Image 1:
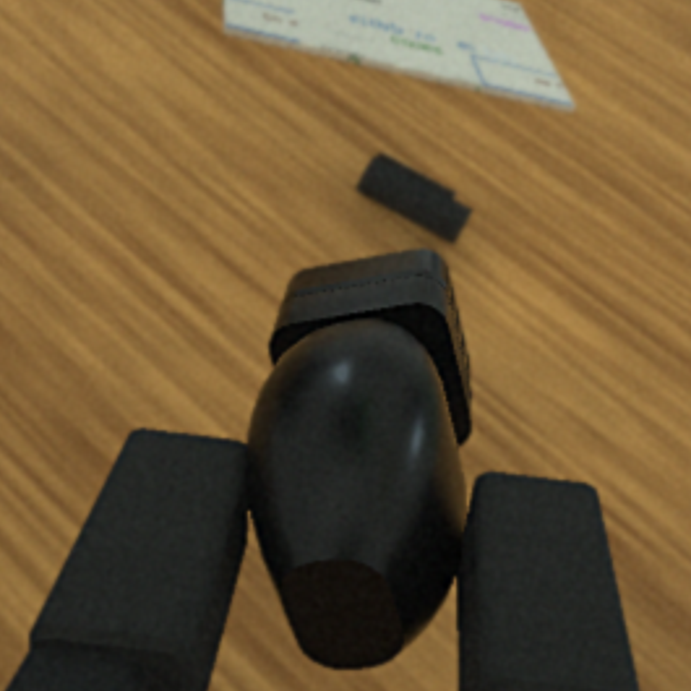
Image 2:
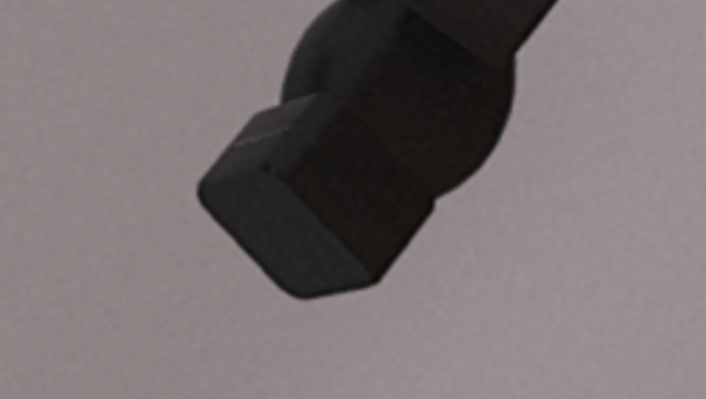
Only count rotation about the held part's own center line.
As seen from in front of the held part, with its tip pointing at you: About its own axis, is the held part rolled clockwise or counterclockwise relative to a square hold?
clockwise
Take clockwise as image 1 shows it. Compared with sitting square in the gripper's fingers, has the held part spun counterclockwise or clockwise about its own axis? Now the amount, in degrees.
counterclockwise, 20°
